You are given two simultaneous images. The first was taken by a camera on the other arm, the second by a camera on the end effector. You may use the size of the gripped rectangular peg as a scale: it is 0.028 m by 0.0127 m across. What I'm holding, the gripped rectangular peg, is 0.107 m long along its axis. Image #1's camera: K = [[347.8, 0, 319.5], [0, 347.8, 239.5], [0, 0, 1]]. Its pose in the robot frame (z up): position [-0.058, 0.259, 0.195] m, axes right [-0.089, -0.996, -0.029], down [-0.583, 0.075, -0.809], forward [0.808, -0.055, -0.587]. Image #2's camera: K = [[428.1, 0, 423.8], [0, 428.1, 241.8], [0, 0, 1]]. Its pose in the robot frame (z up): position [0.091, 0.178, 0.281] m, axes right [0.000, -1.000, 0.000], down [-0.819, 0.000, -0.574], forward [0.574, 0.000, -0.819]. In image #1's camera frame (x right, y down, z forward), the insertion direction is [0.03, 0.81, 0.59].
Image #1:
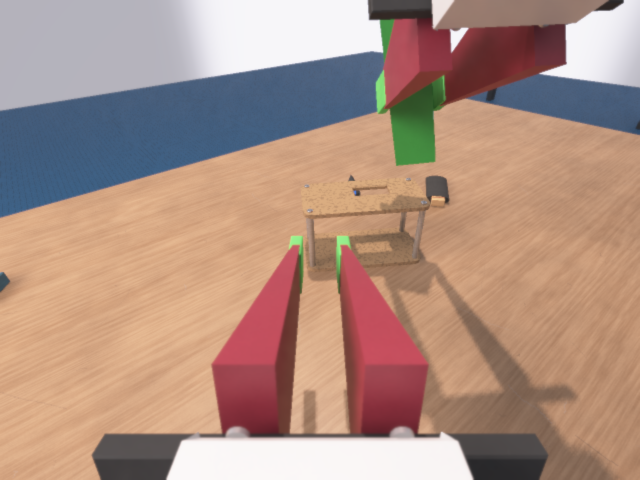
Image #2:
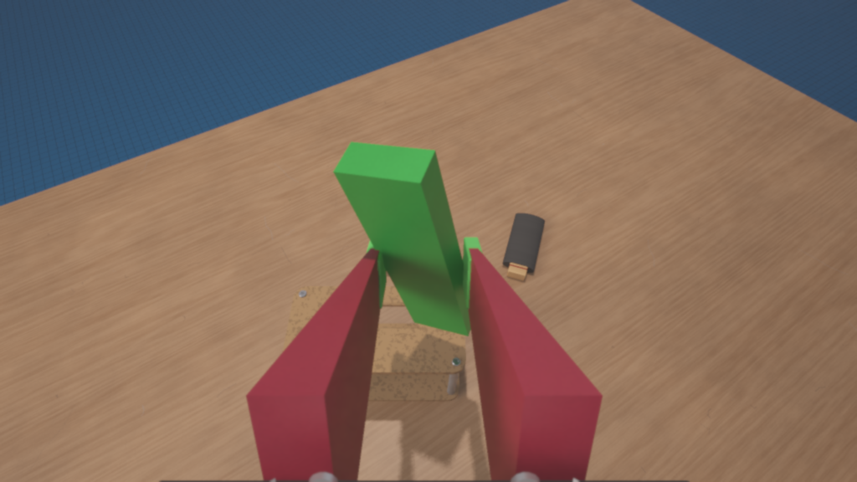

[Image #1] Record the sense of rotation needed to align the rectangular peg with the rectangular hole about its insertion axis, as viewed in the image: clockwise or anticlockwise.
anticlockwise

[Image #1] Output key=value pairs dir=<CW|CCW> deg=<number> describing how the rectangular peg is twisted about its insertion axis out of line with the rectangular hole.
dir=CW deg=20

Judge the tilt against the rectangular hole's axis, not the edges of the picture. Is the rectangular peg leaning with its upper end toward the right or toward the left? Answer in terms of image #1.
Its upper end is leaning toward the left.

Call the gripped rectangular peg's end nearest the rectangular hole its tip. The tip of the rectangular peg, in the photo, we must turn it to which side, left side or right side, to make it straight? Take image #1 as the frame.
left

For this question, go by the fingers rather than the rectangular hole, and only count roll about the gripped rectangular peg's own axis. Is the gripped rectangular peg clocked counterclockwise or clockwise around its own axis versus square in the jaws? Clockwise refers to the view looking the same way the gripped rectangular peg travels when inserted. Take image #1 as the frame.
clockwise

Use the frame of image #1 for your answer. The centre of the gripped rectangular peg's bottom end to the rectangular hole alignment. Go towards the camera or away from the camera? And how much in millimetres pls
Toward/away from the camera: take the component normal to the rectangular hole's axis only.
7.2 mm away

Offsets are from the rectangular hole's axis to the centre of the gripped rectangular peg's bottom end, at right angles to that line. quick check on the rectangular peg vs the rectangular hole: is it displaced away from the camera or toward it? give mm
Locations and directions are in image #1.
toward the camera, 7.2 mm

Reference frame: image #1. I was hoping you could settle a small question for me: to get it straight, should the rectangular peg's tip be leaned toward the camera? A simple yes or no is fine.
Yes

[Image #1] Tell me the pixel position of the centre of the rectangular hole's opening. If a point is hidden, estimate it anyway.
(371, 190)

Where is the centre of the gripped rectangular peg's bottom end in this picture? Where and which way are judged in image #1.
(415, 160)

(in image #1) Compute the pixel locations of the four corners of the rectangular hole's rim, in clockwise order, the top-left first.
(352, 187), (387, 185), (391, 192), (355, 195)

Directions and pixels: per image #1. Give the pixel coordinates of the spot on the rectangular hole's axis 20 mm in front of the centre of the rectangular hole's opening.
(373, 167)

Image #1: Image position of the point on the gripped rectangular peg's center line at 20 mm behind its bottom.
(413, 134)

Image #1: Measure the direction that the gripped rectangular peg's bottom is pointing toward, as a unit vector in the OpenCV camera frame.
[0.23, 0.78, 0.58]

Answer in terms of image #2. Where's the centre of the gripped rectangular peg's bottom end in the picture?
(444, 317)

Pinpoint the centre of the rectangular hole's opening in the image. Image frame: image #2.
(392, 315)

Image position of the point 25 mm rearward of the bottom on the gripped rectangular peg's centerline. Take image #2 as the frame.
(435, 293)

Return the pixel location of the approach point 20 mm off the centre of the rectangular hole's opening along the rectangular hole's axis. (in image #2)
(390, 299)

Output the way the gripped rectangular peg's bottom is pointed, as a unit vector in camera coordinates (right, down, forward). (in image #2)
[0.20, 0.56, 0.80]

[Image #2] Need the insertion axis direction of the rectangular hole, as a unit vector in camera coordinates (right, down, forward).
[0.00, 0.57, 0.82]

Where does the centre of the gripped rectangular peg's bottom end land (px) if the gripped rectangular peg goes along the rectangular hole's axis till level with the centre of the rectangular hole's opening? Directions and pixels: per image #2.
(442, 342)

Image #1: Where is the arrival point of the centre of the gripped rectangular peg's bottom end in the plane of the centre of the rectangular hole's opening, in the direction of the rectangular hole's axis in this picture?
(410, 197)
